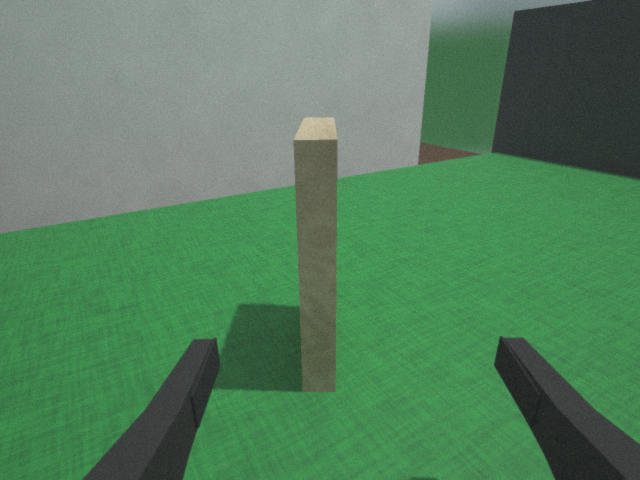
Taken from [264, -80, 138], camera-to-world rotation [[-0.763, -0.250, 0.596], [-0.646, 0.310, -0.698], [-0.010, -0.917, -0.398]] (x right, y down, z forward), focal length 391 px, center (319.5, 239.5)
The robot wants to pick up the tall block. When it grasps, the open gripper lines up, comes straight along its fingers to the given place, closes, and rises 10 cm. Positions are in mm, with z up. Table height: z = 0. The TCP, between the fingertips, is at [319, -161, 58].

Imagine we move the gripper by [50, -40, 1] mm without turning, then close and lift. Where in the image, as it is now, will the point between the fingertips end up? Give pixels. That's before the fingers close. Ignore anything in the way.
[317, 258]

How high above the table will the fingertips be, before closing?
59 mm

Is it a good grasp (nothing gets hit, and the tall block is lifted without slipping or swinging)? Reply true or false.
true

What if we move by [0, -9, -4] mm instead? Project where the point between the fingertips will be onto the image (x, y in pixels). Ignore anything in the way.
[372, 346]
